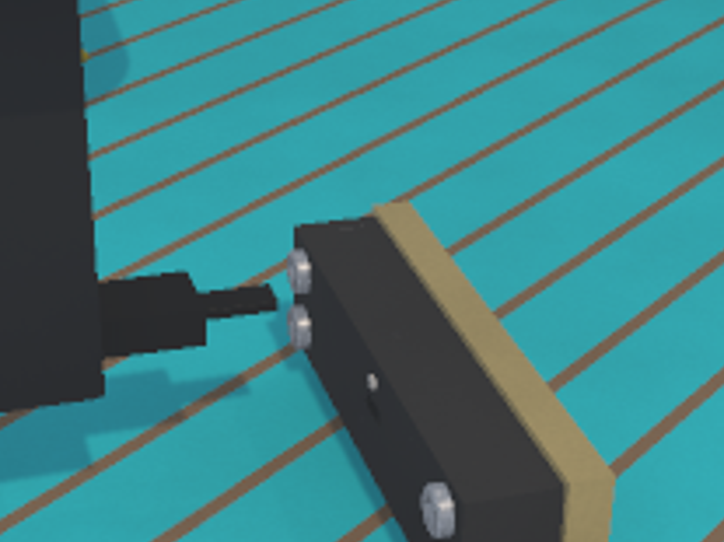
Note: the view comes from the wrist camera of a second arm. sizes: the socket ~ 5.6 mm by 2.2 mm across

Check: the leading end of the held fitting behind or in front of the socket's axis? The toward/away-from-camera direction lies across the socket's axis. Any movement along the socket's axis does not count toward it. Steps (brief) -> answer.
Tip at (274, 297), socket at (373, 408)
Gap along the axis ≈ 8.9 mm
Pushed straight in, it lands at (341, 288)
Its miss has a component of 14.0 px away from the viewer
Scale that way ≈ 2.03 px/mm
Offset = 14.0 / 2.03 = 6.9 mm
Final answer: Behind

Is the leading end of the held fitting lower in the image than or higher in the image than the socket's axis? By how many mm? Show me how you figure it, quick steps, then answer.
Tip at (274, 297), socket at (373, 408)
Gap along the axis ≈ 8.9 mm
Pushed straight in, it lands at (341, 288)
Its miss has a component of 123.7 px toward the top of the picture
Scale that way ≈ 7.94 px/mm
Offset = 123.7 / 7.94 = 15.6 mm
Final answer: 15.6 mm higher

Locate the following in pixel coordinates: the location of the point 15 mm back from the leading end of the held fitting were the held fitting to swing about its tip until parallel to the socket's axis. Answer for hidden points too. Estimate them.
(156, 312)

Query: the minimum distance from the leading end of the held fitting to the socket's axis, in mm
17.0
